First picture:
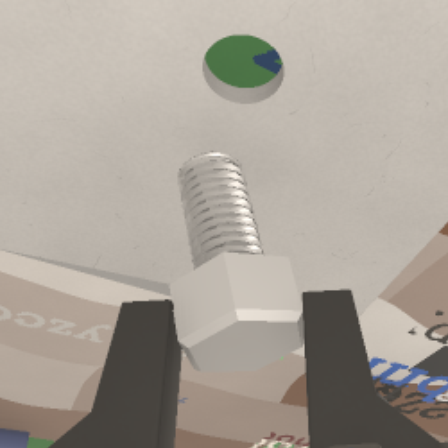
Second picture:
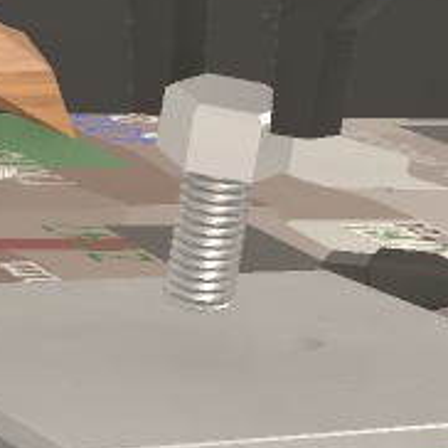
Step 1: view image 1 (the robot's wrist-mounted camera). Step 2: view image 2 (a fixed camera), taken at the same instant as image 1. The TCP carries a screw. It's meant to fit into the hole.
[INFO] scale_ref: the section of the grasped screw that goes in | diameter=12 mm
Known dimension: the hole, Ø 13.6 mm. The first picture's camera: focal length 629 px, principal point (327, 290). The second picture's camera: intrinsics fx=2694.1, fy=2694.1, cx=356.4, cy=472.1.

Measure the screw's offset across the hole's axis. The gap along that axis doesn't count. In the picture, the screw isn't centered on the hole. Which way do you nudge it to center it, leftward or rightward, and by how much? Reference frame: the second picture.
Rightward, 15 mm
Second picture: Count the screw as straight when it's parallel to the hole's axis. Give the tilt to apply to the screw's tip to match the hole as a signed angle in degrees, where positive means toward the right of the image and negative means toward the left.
+6°
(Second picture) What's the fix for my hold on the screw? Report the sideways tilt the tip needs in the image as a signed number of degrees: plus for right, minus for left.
6°
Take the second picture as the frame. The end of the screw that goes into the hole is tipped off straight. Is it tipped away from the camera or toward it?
away
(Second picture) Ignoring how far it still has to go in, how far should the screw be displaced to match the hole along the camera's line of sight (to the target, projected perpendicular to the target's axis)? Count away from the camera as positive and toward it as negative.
+8 mm
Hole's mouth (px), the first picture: (243, 71)
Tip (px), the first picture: (210, 173)
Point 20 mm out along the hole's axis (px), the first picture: (241, 154)
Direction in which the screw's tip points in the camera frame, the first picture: [-0.25, -0.84, 0.48]
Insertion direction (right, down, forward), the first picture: [-0.06, -0.82, 0.57]
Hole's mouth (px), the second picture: (284, 341)
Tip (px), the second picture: (197, 298)
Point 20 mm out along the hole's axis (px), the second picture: (292, 224)
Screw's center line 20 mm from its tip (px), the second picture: (217, 184)
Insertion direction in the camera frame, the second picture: [-0.08, 0.96, 0.26]
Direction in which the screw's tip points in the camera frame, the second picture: [-0.19, 0.89, 0.42]
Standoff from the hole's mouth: 8 mm
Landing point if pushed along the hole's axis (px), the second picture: (194, 346)
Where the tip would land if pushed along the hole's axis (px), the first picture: (212, 142)
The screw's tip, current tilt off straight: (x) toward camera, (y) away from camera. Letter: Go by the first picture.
x
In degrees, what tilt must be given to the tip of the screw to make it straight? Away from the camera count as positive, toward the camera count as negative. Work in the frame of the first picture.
+3°
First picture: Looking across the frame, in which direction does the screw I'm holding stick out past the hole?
To the left.
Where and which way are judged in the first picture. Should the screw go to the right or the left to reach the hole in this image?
The right
